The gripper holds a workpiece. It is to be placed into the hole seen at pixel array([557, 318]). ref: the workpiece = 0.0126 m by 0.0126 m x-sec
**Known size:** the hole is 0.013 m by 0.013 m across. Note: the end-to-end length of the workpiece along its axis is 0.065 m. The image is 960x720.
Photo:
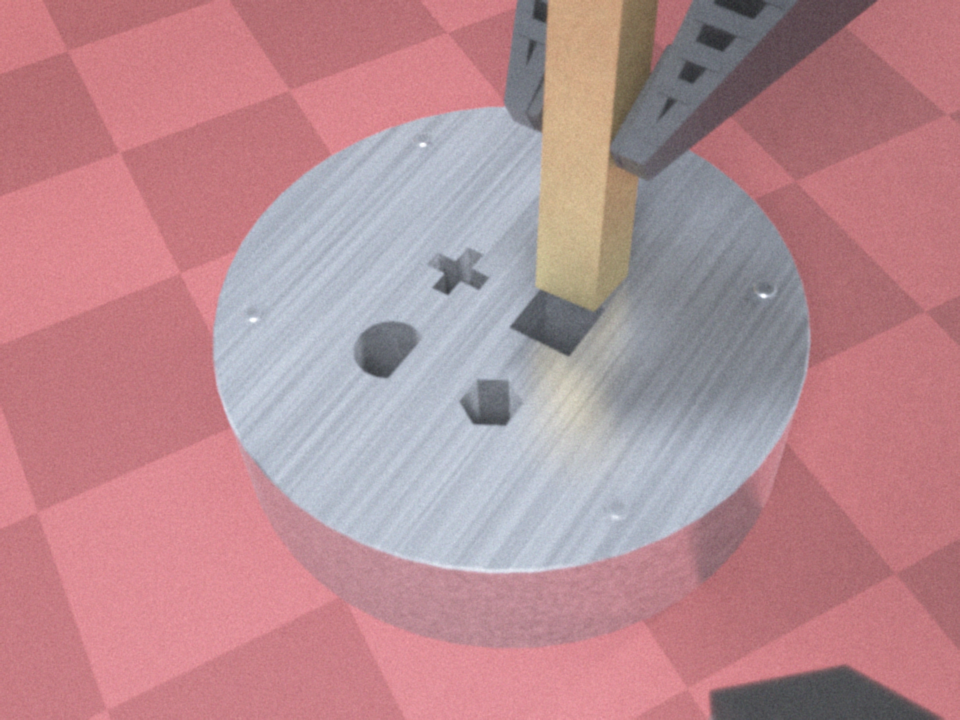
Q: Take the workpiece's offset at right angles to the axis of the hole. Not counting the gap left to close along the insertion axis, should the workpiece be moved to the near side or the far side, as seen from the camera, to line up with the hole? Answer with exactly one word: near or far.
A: near
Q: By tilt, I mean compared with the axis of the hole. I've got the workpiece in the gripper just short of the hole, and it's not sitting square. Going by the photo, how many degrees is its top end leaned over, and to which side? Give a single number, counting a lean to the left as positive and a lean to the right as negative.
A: -2°
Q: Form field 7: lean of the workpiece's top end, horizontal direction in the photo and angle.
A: Right, 2°
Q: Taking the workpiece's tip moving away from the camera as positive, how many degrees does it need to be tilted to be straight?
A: 10°
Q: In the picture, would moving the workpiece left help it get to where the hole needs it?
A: Yes
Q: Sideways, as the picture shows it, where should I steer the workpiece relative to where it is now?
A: Further left
